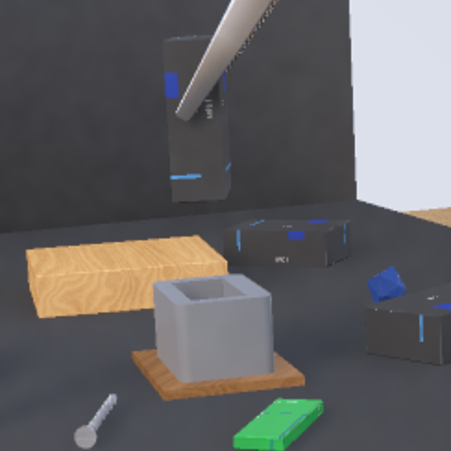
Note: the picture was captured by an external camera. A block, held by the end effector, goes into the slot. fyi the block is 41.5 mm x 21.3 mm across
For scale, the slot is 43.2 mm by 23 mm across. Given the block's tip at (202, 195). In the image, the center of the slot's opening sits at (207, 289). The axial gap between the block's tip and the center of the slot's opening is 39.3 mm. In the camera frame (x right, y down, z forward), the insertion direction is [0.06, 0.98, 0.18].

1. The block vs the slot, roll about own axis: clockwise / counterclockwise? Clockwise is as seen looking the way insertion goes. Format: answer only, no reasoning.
clockwise
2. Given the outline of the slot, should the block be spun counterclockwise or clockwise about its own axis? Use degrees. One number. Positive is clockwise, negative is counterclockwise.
-17
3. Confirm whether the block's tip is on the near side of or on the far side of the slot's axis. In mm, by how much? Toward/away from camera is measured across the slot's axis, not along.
Can't tell exactly from this view: probably between 5 mm to the near side and 13 mm to the far side. A closer look or another angle would help.
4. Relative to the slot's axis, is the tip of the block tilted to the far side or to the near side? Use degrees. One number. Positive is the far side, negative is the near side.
0
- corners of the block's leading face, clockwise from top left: (183, 190), (229, 188), (223, 201), (174, 203)
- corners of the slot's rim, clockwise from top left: (170, 283), (222, 278), (246, 295), (191, 300)
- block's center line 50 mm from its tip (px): (195, 74)
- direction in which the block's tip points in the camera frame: [0.06, 0.98, 0.18]
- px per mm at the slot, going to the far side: 0.4
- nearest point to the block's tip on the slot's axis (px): (202, 196)
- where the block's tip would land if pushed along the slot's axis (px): (208, 288)
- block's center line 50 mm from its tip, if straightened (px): (195, 74)
